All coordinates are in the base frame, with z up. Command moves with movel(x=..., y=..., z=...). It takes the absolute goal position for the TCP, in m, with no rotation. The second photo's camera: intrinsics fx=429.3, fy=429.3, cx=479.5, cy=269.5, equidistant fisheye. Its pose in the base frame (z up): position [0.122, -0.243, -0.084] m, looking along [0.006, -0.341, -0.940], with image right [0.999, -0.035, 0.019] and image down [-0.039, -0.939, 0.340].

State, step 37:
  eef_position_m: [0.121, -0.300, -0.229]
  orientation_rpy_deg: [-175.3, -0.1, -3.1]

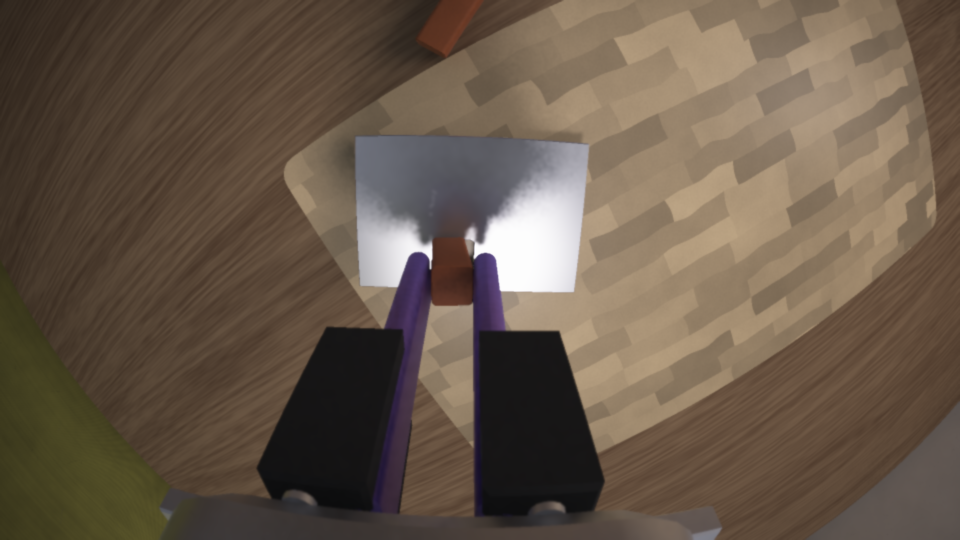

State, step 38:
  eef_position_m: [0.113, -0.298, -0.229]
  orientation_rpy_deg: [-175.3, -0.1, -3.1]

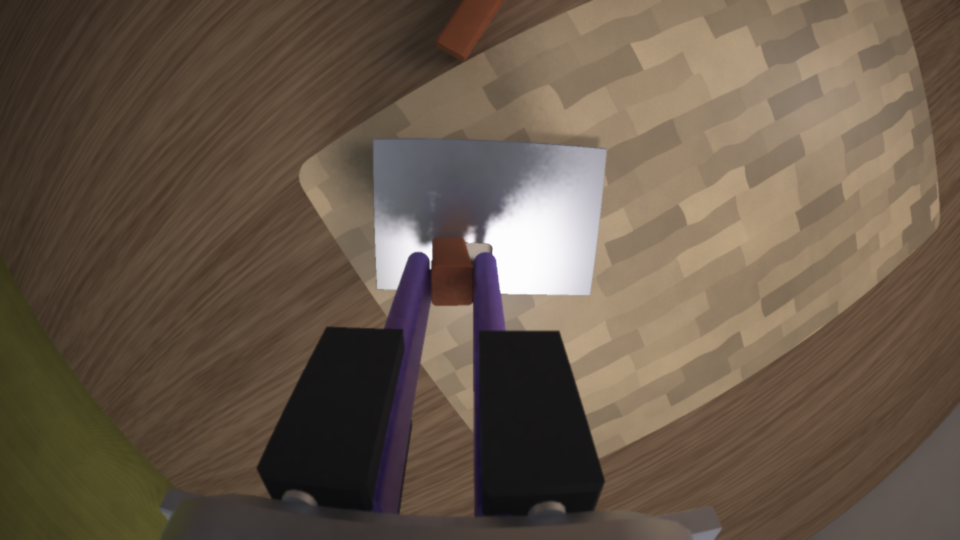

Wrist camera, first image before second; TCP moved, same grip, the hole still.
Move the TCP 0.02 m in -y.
movel(x=0.113, y=-0.318, z=-0.229)
